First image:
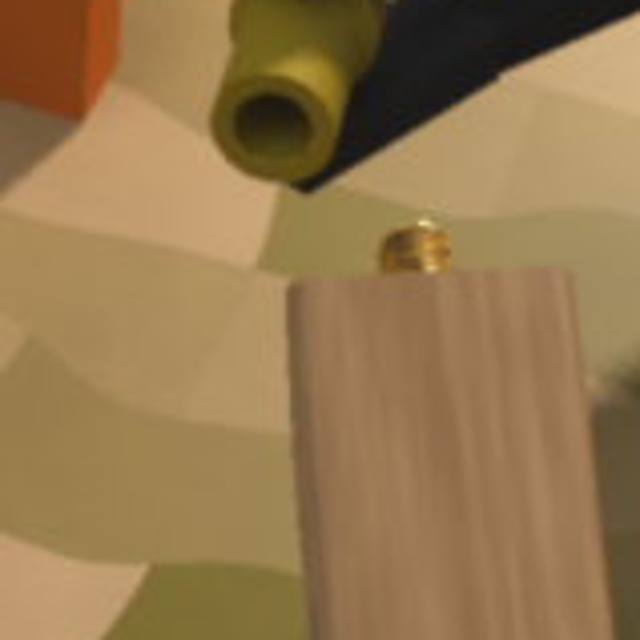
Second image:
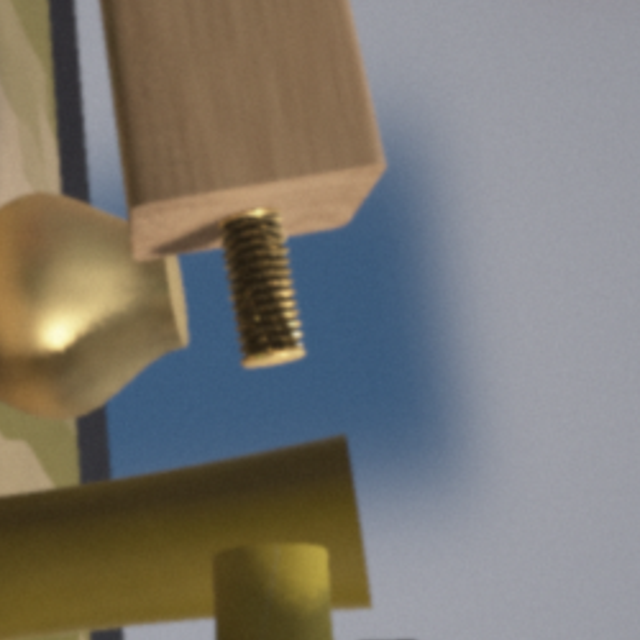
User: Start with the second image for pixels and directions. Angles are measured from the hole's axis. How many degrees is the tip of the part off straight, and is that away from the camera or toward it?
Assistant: 12°, away from the camera
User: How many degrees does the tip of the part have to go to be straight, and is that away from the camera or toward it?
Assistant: 12°, toward the camera
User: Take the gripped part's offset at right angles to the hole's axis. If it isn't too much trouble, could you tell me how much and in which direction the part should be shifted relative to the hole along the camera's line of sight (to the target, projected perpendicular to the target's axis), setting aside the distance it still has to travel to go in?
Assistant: 14.2 mm away from the camera
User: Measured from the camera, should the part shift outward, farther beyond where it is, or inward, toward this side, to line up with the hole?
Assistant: Outward
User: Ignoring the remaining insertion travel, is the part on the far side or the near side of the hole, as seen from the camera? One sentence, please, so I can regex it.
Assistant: It is on the near side.
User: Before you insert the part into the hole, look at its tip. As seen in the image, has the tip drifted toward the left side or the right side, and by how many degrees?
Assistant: The right side, 6 degrees
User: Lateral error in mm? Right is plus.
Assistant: 1.6 mm
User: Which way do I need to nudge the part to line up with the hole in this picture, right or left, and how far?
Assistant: Left, 1.6 mm
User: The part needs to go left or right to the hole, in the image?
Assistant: Left
